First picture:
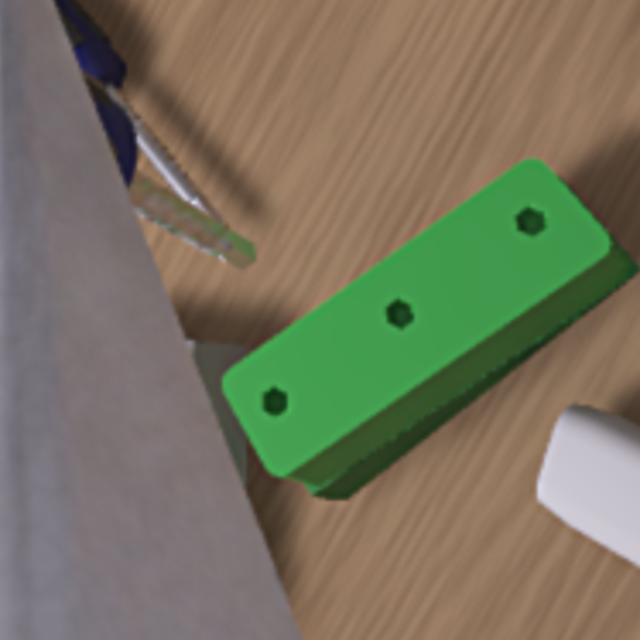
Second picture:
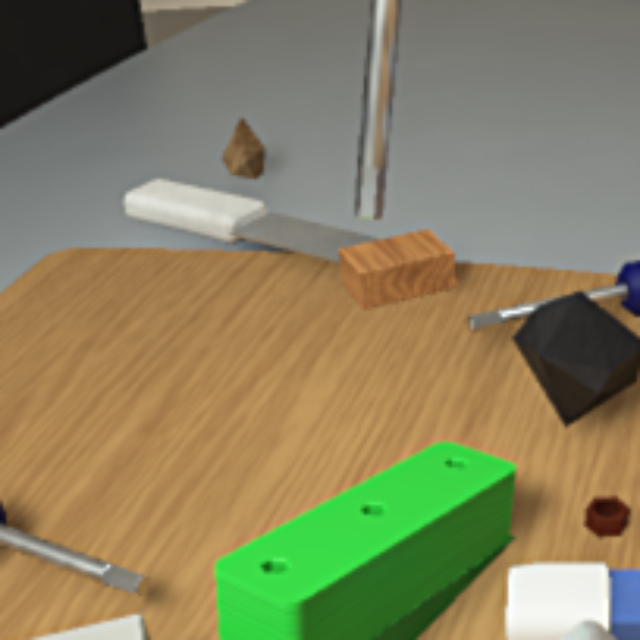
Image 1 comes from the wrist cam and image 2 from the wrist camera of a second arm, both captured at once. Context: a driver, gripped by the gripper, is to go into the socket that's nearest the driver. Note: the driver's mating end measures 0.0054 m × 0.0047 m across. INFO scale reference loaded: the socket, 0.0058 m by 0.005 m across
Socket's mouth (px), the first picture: [399, 313]
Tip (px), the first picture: [242, 254]
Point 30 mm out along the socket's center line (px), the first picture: [344, 279]
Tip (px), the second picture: [368, 217]
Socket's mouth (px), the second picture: [374, 509]
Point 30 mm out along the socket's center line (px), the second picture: [379, 376]
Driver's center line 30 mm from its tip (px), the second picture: [381, 57]
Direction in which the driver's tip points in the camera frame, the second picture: [-0.11, 0.87, 0.48]
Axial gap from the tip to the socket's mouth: 63.2 mm
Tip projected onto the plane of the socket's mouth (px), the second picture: [356, 518]
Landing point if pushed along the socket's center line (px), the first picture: [375, 328]
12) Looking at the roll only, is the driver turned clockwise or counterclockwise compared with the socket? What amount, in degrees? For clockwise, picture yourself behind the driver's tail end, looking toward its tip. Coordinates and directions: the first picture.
Unclear from this view: somewhere between 11° clockwise and 18° counterclockwise. A closer look or another angle would help.
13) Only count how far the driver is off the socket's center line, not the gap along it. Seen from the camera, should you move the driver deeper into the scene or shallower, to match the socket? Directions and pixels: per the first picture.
Shallower
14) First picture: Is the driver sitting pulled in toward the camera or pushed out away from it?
Pushed out away from the camera, 2.8 mm.
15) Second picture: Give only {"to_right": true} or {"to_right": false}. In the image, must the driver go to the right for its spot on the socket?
{"to_right": true}
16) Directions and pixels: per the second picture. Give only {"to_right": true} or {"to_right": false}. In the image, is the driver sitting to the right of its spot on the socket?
{"to_right": false}
